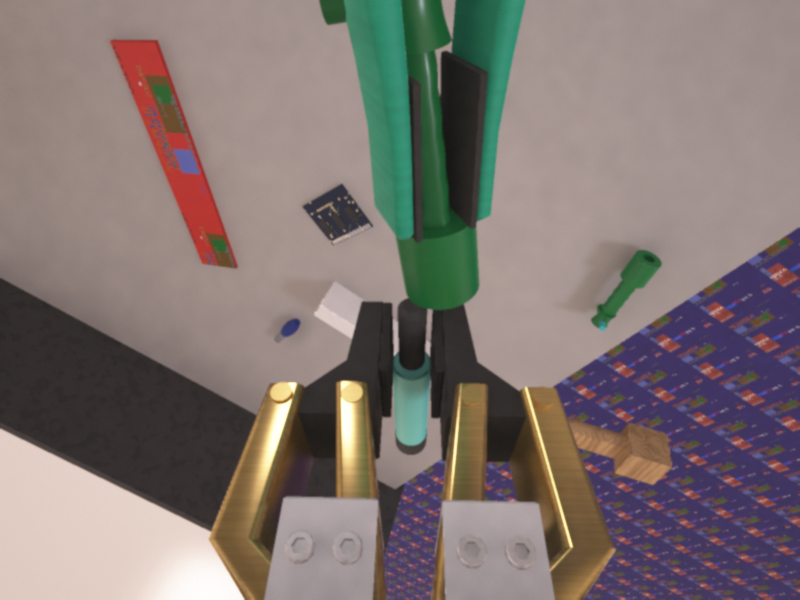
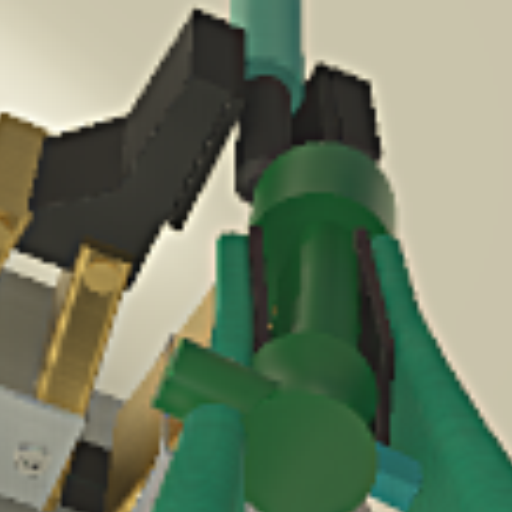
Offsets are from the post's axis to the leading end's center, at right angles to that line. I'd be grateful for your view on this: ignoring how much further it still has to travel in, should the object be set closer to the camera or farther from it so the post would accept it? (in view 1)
closer
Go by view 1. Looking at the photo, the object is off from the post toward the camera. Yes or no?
No
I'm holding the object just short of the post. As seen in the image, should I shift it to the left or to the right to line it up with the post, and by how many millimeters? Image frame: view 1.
To the left, 6.7 mm
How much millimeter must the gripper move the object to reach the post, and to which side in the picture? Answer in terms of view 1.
6.7 mm to the left
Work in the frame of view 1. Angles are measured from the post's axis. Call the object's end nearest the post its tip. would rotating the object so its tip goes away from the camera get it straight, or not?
yes
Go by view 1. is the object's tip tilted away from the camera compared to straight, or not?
no
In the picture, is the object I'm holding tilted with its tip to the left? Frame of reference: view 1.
No
